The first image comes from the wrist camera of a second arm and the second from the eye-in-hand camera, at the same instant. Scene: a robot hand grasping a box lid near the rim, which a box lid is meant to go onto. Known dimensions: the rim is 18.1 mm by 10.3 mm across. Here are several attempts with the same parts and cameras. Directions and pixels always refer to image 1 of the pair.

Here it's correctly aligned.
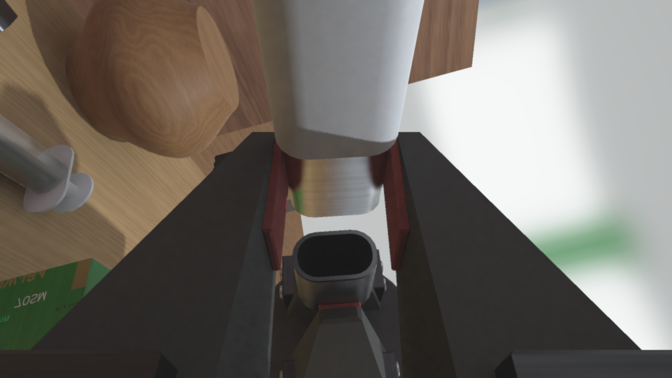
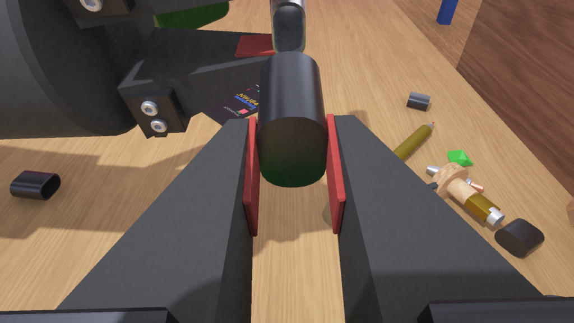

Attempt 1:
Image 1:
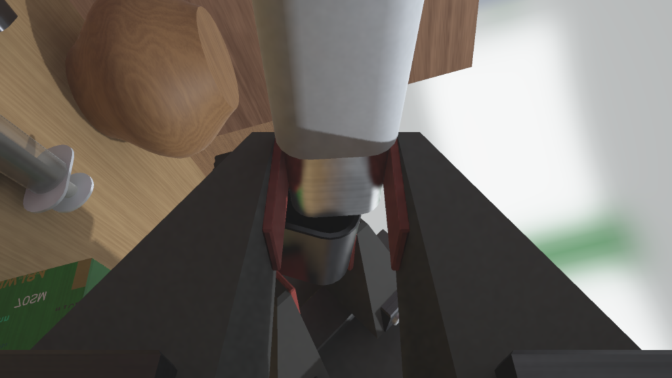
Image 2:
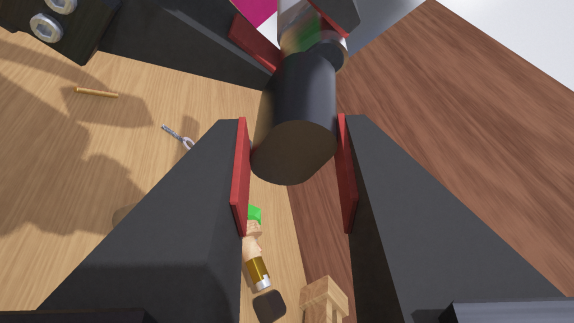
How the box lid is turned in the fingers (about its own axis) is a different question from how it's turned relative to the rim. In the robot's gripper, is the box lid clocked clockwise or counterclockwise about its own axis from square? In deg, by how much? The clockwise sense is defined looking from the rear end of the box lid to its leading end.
clockwise, 30°
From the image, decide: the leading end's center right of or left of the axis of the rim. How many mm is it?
left, 6 mm
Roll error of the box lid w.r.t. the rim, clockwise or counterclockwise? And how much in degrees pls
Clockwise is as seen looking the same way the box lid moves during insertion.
counterclockwise, 20°
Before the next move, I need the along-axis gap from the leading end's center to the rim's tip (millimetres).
3 mm

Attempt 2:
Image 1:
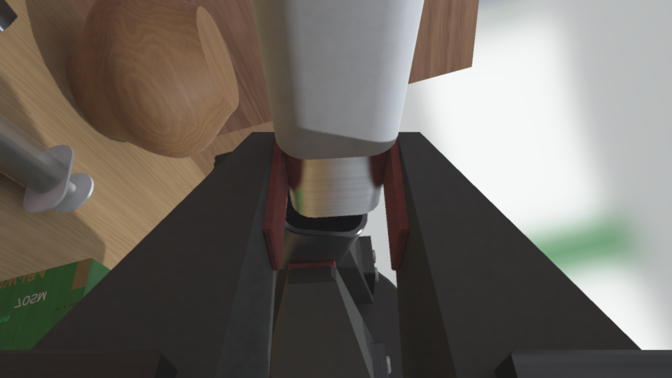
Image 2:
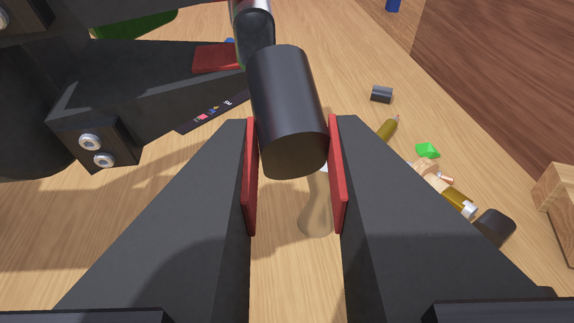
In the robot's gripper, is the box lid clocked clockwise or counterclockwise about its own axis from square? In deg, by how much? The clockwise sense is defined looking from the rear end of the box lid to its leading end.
clockwise, 2°
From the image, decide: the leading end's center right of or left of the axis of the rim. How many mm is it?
left, 3 mm
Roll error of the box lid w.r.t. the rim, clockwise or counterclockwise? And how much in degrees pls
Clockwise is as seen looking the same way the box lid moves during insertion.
counterclockwise, 2°
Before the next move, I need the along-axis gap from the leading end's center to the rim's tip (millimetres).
11 mm

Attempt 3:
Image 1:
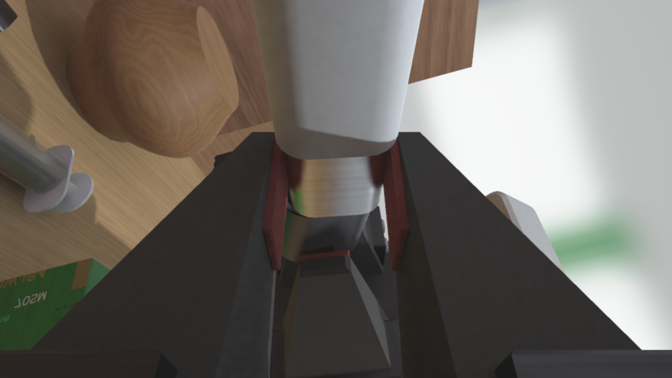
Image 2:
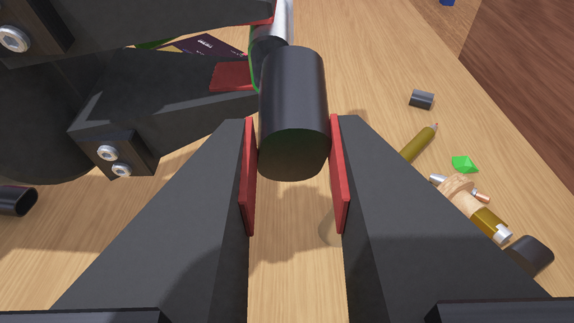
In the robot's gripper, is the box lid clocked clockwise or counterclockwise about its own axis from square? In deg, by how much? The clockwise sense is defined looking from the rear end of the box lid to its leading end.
clockwise, 10°
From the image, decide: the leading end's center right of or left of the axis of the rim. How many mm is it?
left, 2 mm
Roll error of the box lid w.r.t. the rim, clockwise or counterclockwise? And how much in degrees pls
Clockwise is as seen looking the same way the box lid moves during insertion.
clockwise, 10°
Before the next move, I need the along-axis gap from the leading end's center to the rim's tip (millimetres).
3 mm
